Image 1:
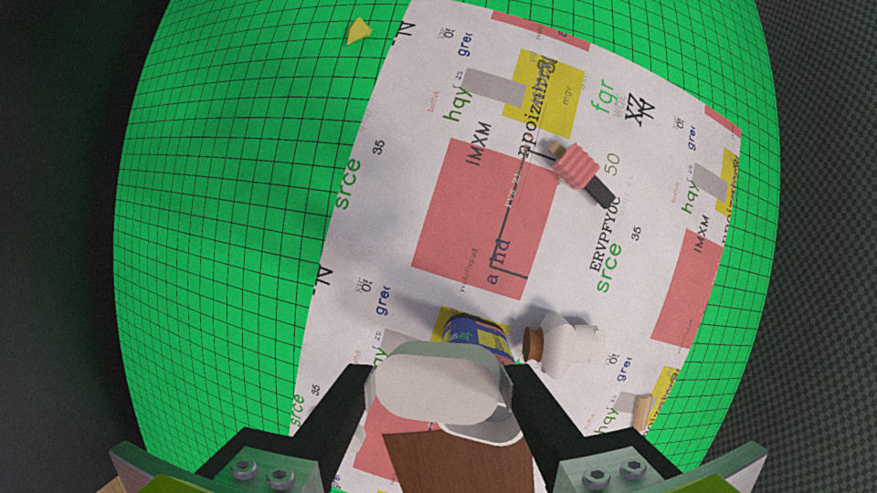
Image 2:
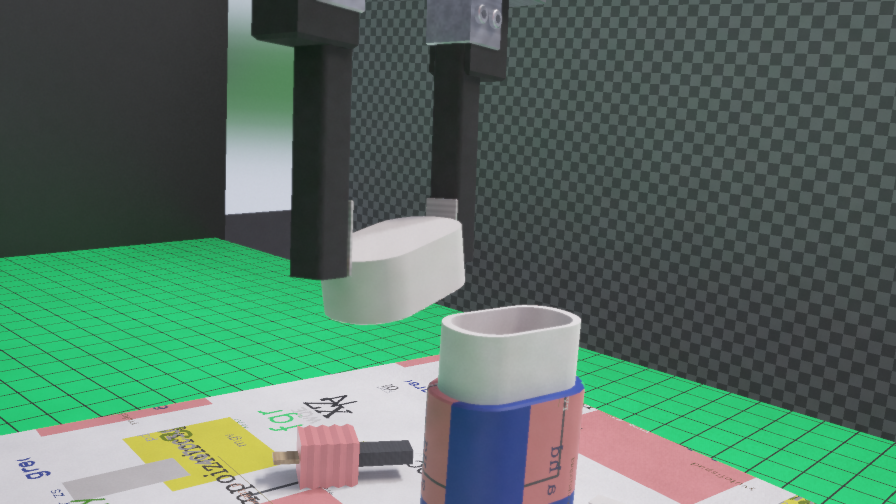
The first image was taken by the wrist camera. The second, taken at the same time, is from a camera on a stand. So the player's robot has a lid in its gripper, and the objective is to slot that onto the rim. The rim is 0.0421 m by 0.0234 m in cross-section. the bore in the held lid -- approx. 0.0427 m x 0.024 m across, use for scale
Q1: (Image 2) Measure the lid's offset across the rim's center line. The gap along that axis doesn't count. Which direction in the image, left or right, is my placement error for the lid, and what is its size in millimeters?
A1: Left, 32.2 mm

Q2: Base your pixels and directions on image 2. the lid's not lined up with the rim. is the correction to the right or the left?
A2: to the right

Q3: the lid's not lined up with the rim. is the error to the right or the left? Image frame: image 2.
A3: to the left

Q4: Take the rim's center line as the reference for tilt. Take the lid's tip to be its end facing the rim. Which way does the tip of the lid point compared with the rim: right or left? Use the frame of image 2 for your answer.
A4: Right

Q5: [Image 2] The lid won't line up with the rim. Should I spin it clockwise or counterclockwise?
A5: Spin it 19° clockwise.

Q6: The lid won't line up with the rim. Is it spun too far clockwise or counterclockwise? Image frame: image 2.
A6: It's spun 19° too far counterclockwise.

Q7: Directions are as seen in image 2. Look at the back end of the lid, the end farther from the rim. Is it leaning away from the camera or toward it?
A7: Toward it

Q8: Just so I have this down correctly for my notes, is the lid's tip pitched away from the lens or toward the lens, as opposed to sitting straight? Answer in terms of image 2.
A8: Away
